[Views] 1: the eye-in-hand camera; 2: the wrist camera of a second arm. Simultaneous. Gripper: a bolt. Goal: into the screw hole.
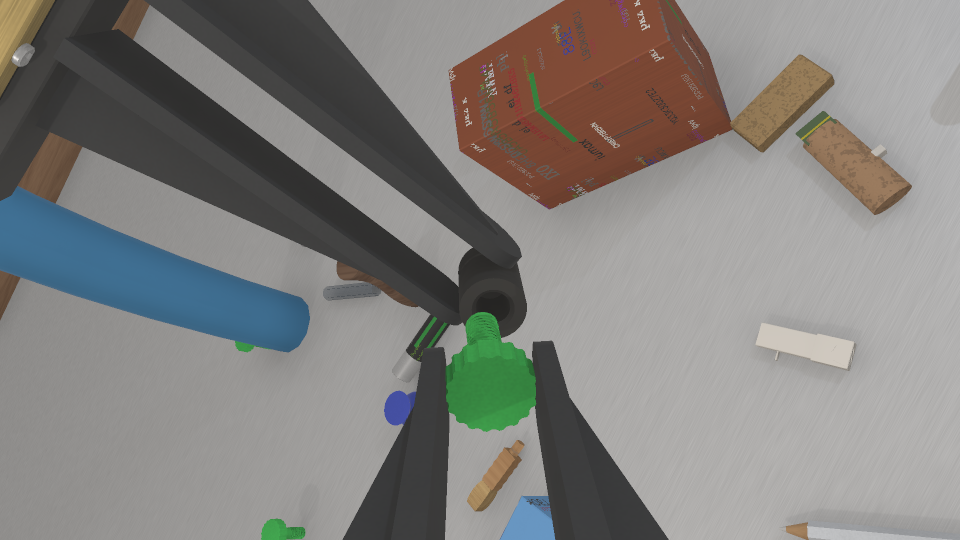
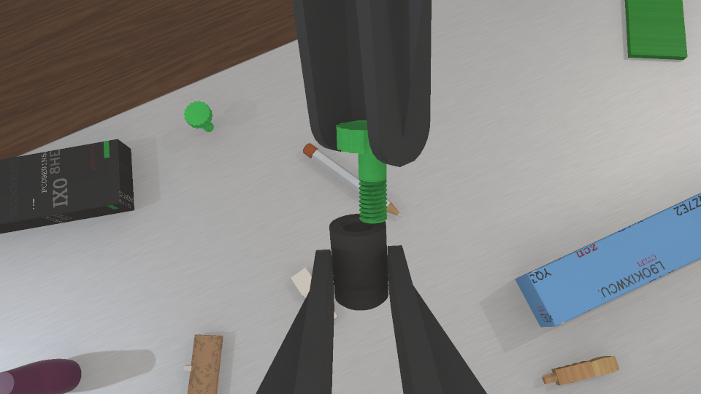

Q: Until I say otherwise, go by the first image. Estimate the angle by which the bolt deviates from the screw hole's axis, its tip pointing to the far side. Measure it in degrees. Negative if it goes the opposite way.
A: -4.3
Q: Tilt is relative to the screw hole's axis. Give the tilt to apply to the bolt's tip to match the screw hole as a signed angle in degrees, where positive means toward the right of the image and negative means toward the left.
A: +1.6°
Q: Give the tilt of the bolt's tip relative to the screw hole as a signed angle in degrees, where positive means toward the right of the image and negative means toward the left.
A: -1.6°
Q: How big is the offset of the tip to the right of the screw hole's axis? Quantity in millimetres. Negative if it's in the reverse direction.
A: -3.1
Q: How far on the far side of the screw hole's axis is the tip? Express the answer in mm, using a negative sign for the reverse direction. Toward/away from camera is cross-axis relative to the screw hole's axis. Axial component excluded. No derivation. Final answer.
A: 3.3
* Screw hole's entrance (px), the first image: (493, 309)
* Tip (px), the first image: (481, 325)
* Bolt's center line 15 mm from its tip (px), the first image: (487, 361)
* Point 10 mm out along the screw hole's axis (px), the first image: (495, 329)
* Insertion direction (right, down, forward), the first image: [-0.04, -0.40, 0.92]
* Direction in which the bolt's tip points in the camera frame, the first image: [-0.08, -0.46, 0.88]
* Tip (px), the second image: (373, 219)
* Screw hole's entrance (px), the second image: (357, 224)
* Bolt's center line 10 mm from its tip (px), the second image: (372, 185)
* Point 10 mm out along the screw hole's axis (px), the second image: (355, 191)
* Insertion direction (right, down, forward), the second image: [0.06, 0.93, 0.36]
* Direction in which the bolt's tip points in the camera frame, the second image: [0.03, 0.96, 0.29]
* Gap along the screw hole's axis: 1.3 mm
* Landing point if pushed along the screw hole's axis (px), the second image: (373, 223)
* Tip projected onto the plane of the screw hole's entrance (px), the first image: (481, 323)
